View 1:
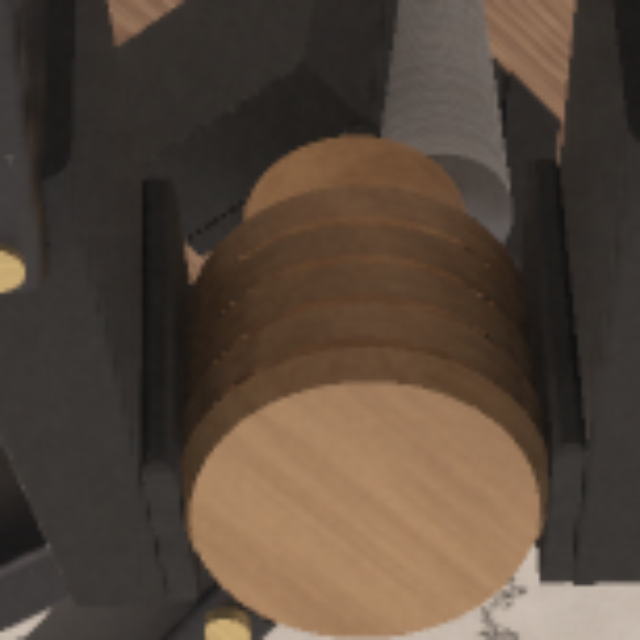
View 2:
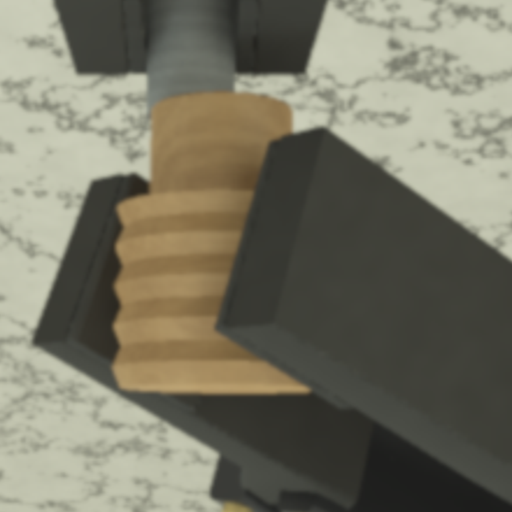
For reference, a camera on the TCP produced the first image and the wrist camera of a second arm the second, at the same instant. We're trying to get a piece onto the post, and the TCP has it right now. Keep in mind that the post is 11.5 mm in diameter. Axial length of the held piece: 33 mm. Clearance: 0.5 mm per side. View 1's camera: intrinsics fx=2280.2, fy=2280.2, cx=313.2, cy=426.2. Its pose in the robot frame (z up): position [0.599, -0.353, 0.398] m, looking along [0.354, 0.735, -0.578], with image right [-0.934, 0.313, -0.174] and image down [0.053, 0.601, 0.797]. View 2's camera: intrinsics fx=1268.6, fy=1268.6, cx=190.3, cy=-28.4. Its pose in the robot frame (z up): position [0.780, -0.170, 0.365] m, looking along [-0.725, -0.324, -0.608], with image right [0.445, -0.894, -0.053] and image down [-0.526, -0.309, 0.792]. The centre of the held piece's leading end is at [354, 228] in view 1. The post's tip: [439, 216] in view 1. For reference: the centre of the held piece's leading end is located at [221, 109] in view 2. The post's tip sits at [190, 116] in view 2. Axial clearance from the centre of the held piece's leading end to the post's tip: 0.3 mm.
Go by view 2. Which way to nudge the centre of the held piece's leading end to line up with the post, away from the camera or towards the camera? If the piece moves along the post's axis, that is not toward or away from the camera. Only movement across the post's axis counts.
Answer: away
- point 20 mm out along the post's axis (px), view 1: [455, 374]
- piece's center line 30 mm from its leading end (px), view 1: [364, 485]
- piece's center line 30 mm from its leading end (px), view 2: [221, 360]
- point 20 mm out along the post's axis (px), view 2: [190, 275]
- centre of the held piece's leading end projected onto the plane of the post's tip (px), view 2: [221, 106]
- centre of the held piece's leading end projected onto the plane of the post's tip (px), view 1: [354, 226]

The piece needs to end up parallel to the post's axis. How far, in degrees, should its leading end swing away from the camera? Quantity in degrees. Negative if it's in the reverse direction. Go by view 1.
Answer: 1

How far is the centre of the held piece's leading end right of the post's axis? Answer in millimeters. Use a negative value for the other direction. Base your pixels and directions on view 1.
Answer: -6.7

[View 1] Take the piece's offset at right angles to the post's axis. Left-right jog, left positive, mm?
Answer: -6.7 mm
